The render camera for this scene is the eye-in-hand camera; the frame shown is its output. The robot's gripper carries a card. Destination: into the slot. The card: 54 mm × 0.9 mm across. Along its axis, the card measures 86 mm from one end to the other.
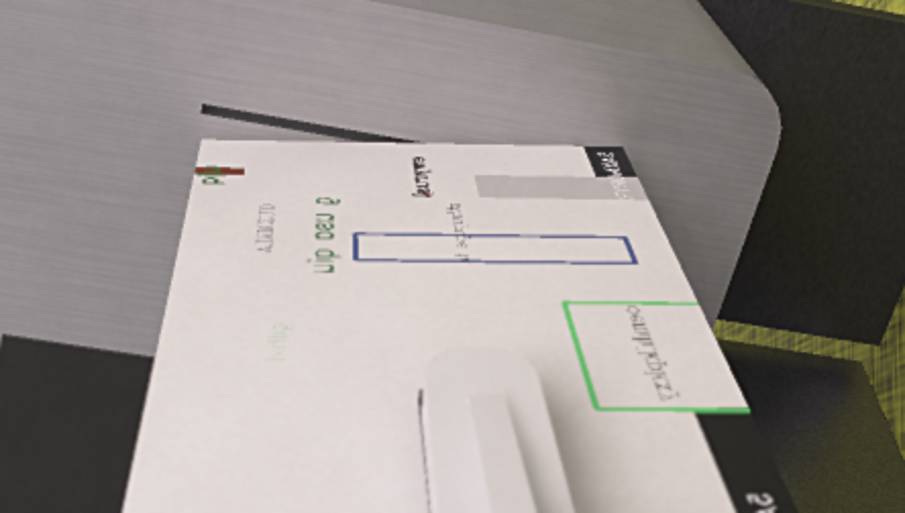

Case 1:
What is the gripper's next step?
Roll the card 10° clockwise, as seen from its tail end. Then guide it straight in.
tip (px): (413, 145)
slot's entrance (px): (413, 145)
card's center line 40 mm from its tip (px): (436, 307)
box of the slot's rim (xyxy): [208, 105, 610, 184]
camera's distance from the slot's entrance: 17.3 cm
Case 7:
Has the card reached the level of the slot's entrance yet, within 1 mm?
yes
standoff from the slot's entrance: 0 mm
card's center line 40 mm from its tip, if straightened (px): (436, 307)
